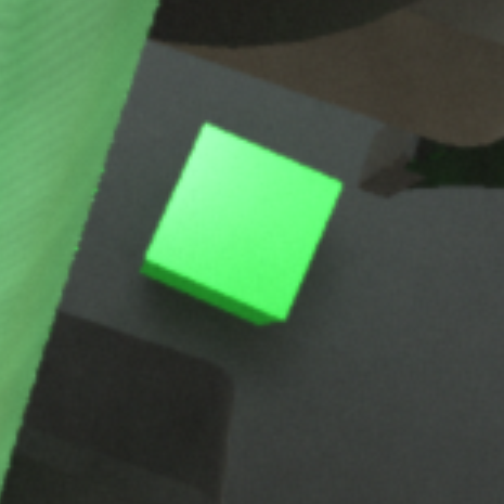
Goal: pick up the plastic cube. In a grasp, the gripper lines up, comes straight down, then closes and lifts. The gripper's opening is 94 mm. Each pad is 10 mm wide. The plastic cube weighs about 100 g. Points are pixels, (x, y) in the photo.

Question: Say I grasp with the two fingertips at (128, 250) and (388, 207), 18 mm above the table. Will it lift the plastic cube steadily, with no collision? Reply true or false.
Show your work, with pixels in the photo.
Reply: Way in: clear.
The fingers overlap it by 30 mm from their tips.
Width at the pads: 59 mm
Once gripped, the pads press on it about 20° from head-on.
Weight: about 100 g
Center of mass: (233, 231), 0 mm horizontally from the middle of where it's gripped
The pads can hold that.
Answer: true
